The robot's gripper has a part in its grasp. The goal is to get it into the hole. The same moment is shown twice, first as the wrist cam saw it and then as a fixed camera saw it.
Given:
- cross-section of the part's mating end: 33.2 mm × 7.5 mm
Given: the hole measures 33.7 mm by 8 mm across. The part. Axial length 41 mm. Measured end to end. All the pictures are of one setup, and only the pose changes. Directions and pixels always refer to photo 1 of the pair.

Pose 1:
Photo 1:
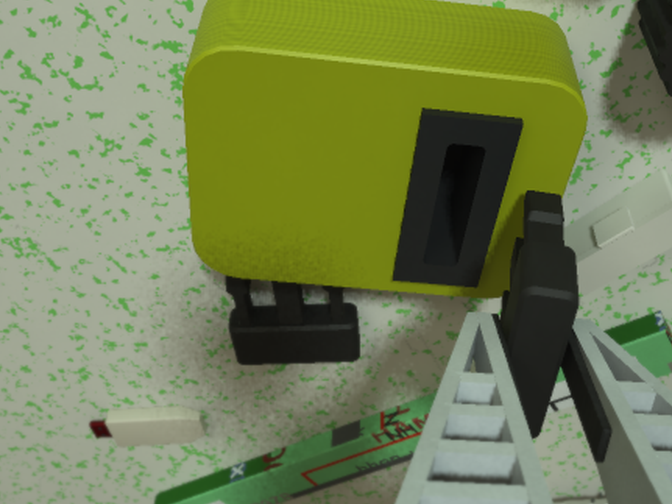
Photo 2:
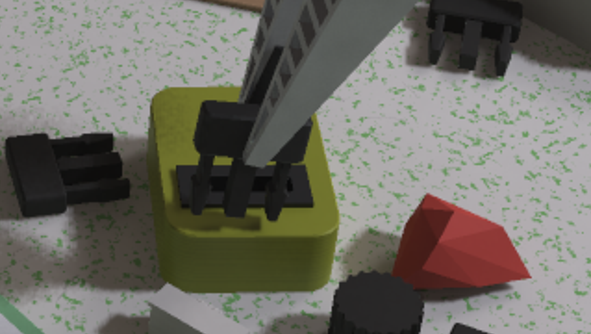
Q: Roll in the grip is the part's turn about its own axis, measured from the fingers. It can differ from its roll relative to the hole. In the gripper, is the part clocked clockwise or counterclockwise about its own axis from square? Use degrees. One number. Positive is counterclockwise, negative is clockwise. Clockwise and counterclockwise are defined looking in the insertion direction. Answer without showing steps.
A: -1

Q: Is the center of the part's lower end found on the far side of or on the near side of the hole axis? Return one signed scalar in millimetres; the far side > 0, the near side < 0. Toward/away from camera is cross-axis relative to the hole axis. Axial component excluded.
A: 12

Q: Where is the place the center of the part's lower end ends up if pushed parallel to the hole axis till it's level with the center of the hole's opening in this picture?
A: (528, 239)

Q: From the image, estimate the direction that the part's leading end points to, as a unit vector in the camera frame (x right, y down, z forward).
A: [0.13, -0.62, 0.77]

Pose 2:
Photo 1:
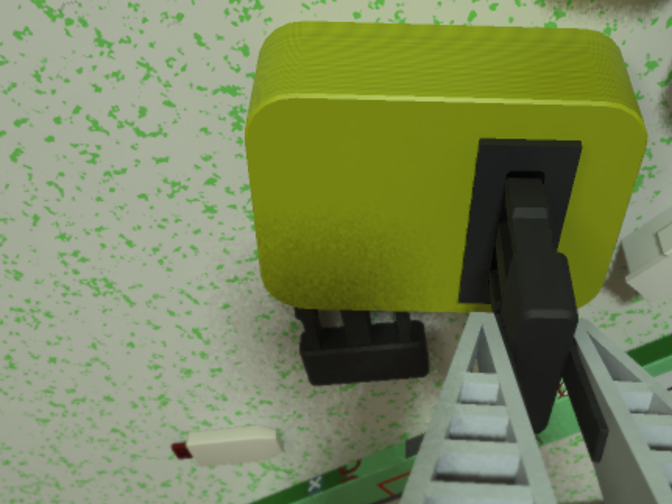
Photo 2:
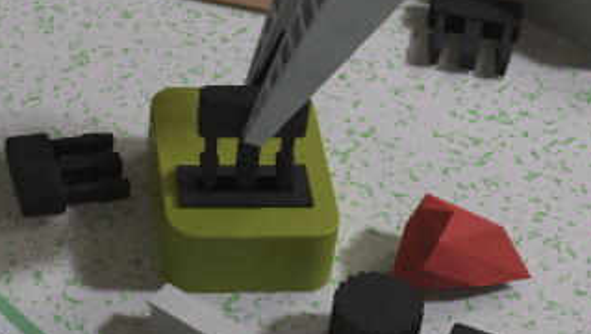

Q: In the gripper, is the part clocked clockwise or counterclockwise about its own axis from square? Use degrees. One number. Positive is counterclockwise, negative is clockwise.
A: 3

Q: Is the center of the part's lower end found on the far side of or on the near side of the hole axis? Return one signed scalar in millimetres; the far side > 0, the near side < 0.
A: 0

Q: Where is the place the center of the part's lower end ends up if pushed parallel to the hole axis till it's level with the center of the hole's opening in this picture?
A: (514, 232)

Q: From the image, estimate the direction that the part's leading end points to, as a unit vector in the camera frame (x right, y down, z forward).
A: [0.01, -0.75, 0.66]

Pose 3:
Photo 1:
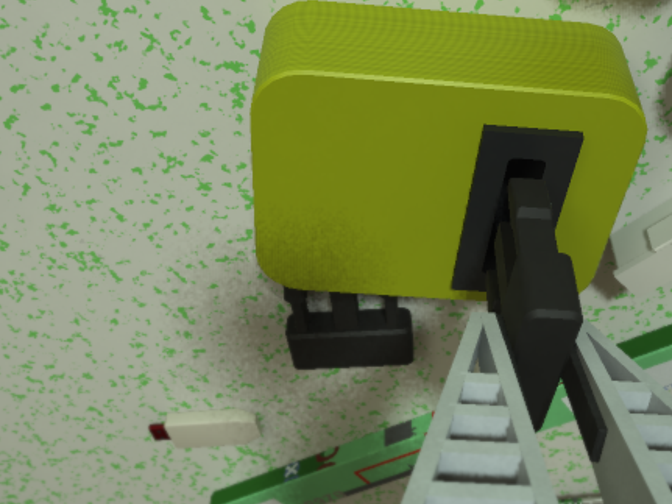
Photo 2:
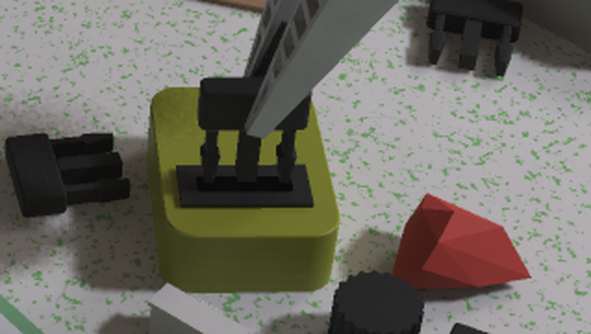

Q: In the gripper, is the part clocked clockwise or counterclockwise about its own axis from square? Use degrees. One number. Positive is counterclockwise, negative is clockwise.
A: 0

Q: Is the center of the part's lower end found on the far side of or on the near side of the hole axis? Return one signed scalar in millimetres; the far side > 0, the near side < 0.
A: 0

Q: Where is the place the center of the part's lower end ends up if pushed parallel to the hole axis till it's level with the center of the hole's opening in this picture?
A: (512, 220)

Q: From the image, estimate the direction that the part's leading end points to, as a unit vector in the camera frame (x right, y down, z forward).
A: [0.01, -0.75, 0.66]
